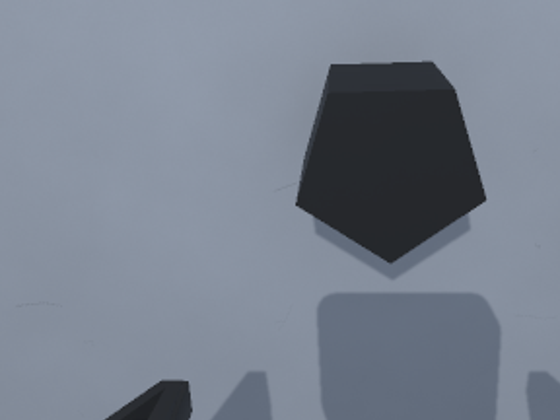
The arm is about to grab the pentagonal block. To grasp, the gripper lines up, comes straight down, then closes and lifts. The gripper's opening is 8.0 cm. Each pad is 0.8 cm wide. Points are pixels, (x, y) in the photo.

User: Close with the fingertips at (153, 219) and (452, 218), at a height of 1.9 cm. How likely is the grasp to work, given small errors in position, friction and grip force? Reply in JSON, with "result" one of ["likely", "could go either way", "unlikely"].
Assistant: {"result": "unlikely"}
